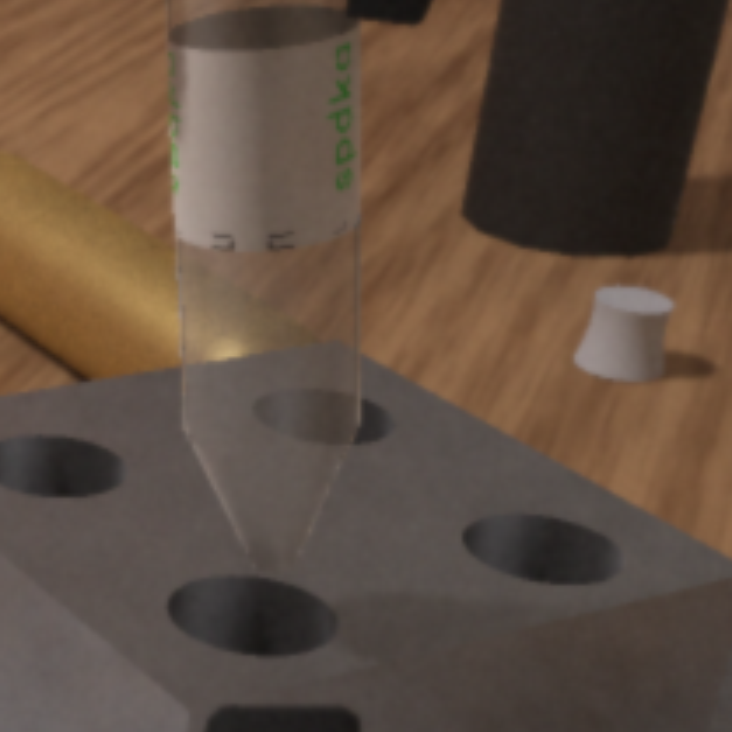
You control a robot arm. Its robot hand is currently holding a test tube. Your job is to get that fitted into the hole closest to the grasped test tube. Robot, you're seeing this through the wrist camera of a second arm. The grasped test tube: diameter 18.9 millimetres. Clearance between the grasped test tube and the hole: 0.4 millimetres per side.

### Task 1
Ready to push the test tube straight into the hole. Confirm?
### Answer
Not yet. Tilt the test tube's rear end 9° to the right, pivoting on its lower end. Move the test tube 1.6 mm to the left. Then guide it straight in.
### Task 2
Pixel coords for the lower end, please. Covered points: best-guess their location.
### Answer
(275, 563)
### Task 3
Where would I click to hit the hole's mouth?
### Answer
(252, 614)
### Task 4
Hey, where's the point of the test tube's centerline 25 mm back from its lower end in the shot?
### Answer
(270, 353)
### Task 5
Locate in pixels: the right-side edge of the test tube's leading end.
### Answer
(296, 563)
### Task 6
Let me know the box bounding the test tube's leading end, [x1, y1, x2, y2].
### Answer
[253, 554, 296, 572]
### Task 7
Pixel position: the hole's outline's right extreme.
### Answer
(338, 626)
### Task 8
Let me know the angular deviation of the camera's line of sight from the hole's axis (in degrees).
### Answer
63
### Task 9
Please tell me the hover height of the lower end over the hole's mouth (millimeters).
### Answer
6.9
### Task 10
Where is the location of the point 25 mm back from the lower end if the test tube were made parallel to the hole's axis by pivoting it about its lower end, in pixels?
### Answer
(308, 354)
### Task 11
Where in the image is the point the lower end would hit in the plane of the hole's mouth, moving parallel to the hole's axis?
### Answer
(266, 617)
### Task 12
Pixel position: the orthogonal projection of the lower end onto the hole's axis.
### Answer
(260, 560)
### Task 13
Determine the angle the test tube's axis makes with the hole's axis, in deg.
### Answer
9
